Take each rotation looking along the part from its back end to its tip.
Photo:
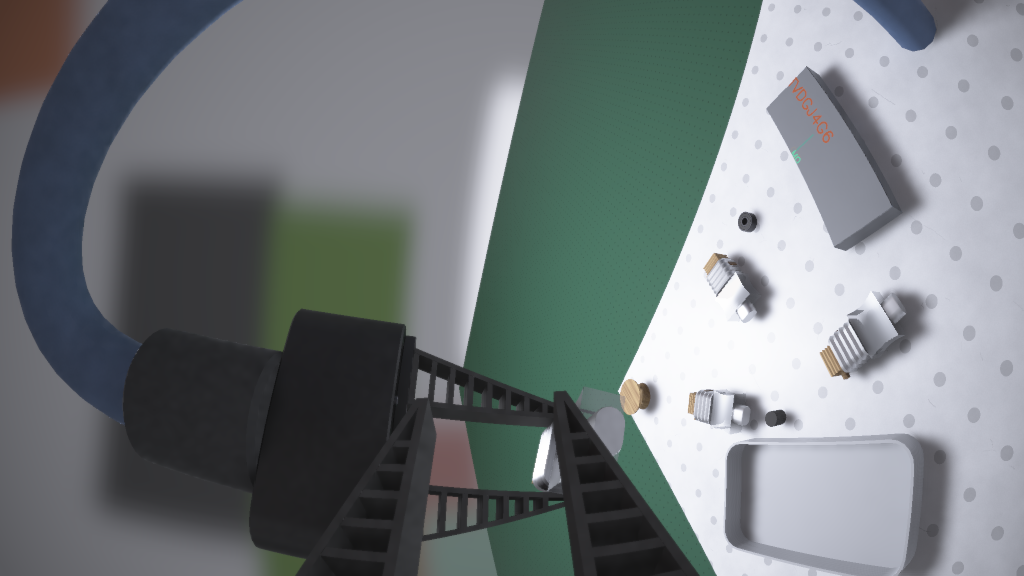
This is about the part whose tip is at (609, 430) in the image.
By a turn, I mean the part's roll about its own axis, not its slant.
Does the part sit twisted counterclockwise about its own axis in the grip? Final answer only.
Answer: Yes
